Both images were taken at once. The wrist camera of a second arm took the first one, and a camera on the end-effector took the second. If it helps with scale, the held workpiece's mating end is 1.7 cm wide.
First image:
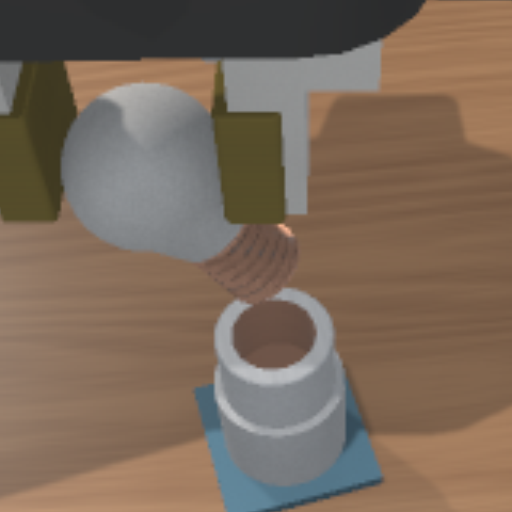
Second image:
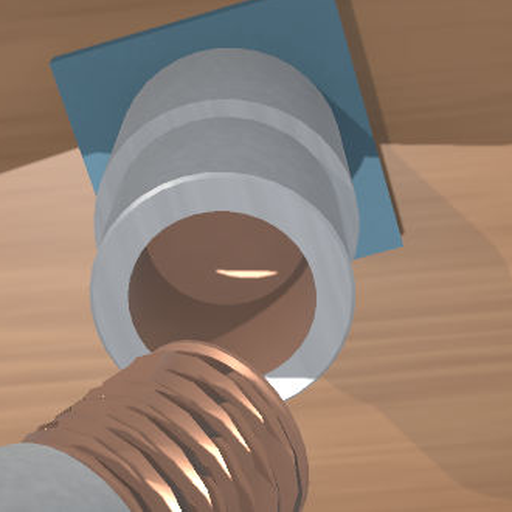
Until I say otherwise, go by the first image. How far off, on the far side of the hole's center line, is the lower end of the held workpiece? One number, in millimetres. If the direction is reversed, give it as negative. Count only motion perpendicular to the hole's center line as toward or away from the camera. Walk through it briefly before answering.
The first image: leading end at (267, 268), hole at (273, 333)
The second image: leading end at (219, 438), hole at (222, 299)
Let g be the gap along the axis, d the offset away from the first image's camera, and s the offset to the right in the first image
s ≈ 0.3 mm
In the first image it looks 12.8 mm out along the axis: 0.57 g + 0.82 d = 12.8
In the second image it looks 10.4 mm out along the axis: 0.44 g - 0.88 d - 0.16 s = 10.4
Solving: g = 23.0 mm, d = -0.4 mm
Answer: -0.4
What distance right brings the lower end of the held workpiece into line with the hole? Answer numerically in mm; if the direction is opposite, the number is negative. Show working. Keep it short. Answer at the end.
Leading end at (267, 268), hole at (273, 333)
Gap along the axis ≈ 22.9 mm
Pushed straight in, it lands at (275, 335)
Its miss has a component of 1.4 px right
Scale that way ≈ 4.73 px/mm
Offset = 1.4 / 4.73 = 0.3 mm
Answer: -0.3
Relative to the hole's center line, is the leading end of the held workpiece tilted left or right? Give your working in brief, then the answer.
Leading end at (267, 268)
50 mm back along its center line: (89, 120)
If it were straight, that would be at (246, 76)
The difference has a component of 164.5 px left
At about 6.03 px/mm, that's 164.5 / 6.03 = 27.3 mm
Its back end leans asin(27.3 / 50) = 33° that way, so its leading end points right
Answer: Right
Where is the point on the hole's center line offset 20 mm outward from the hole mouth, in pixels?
(267, 276)
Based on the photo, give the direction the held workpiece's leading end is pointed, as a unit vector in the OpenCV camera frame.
[0.59, 0.52, 0.62]
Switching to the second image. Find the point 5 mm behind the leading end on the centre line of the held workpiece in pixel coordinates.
(179, 471)
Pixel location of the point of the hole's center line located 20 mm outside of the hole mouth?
(215, 413)
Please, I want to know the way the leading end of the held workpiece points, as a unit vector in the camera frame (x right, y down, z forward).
[0.57, -0.24, 0.79]
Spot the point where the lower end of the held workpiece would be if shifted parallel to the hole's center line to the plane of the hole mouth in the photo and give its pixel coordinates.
(225, 302)
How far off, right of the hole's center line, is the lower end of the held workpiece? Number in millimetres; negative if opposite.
0.3
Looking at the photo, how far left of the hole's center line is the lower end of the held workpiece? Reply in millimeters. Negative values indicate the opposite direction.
-0.3
